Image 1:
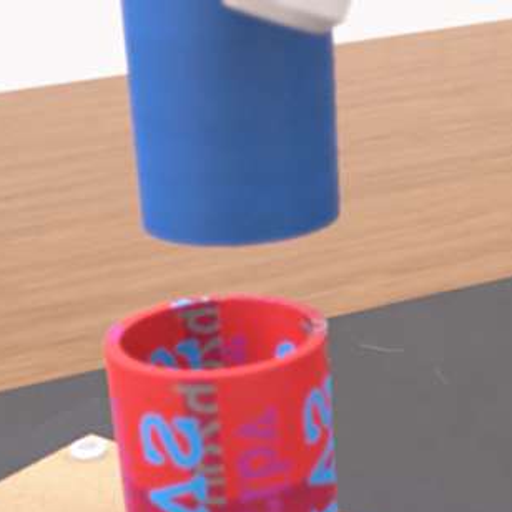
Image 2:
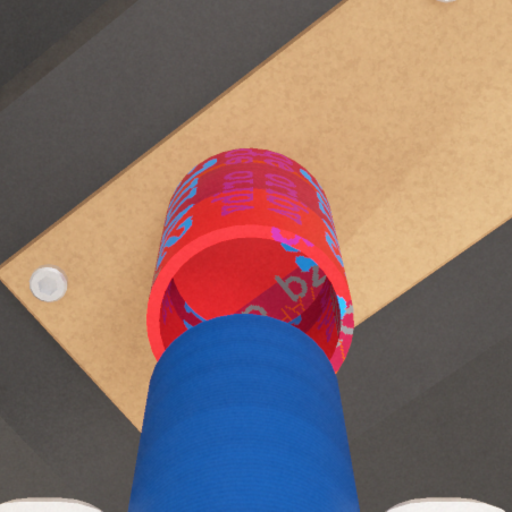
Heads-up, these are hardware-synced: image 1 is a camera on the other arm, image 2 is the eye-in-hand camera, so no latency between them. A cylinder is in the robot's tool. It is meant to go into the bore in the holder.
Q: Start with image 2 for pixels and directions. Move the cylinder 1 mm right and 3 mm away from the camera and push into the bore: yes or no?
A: No. That move goes the wrong way. Shift the cylinder 1 mm right and 3 mm toward the camera. Then guide it straight in.
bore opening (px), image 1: [216, 332]
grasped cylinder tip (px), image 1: [241, 216]
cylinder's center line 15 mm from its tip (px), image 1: [230, 62]
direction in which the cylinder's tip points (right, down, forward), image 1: [0.06, 0.91, 0.41]
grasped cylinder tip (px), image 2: [243, 401]
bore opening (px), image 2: [250, 322]
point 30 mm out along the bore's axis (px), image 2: [251, 464]
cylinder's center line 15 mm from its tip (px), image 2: [243, 481]
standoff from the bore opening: 12 mm
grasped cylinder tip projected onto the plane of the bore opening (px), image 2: [243, 350]
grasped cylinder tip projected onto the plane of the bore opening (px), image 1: [249, 330]
